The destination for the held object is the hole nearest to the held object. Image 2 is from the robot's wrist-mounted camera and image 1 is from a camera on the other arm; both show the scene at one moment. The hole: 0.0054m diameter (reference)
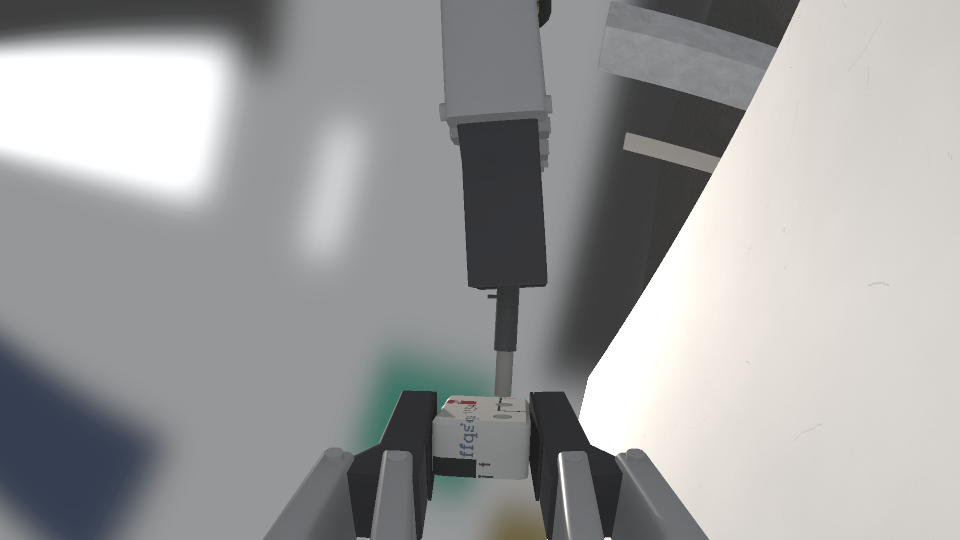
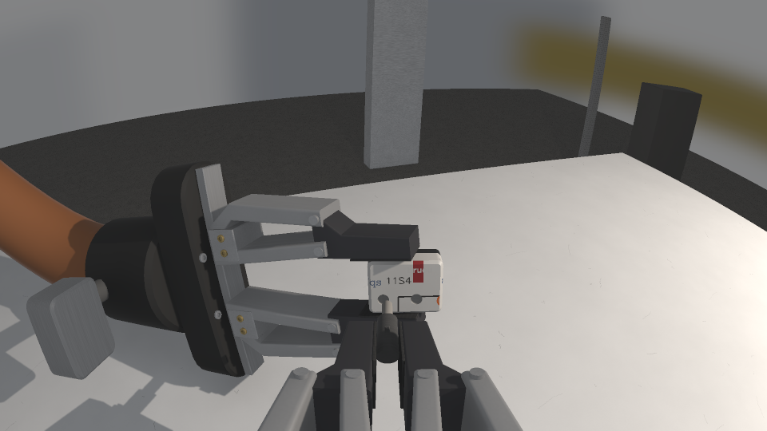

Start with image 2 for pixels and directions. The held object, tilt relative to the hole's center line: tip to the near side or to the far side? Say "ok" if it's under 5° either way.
ok
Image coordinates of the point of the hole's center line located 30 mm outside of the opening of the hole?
(381, 334)
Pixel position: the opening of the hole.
(383, 299)
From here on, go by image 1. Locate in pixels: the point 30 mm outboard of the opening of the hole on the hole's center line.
(506, 308)
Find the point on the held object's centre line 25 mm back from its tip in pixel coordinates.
(507, 306)
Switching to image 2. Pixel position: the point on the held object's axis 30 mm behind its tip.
(387, 342)
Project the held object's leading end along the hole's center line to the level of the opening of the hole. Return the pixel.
(387, 299)
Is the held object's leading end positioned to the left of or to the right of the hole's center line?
right
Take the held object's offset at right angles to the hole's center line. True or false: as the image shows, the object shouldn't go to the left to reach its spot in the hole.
False
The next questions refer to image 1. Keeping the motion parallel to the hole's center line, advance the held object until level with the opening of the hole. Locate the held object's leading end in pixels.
(501, 414)
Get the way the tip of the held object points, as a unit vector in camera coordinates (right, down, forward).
[-0.05, 1.00, -0.04]
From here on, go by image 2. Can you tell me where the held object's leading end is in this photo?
(387, 304)
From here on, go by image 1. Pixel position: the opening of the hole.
(502, 416)
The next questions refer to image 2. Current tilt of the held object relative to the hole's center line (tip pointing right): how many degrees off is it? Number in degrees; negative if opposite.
-1
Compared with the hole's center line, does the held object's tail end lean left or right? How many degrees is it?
right, 1°
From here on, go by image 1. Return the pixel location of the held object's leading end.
(502, 395)
